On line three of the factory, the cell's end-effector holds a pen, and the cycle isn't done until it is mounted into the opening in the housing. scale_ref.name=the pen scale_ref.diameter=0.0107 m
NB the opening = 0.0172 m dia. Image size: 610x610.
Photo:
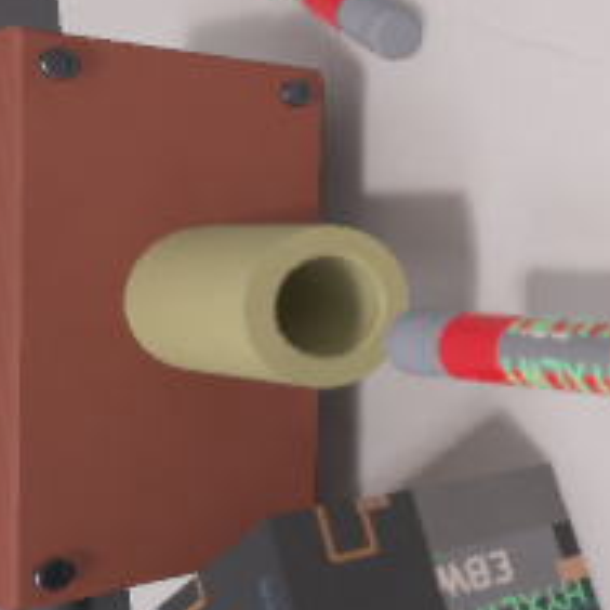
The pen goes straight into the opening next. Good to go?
No. Swing the pen's tail end 2° toward the viewer, pivoting on its leading end. Shift the pen 4.6 mm toward the top of the picture and 4.1 mm toward the viewer. Then slide it straight in.
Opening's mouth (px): [331, 306]
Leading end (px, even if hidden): [412, 341]
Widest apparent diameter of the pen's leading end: 55 px
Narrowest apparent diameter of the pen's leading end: 49 px
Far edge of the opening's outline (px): [381, 311]
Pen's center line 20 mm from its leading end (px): [493, 348]
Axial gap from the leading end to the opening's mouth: 17.5 mm
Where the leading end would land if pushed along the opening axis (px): [352, 335]
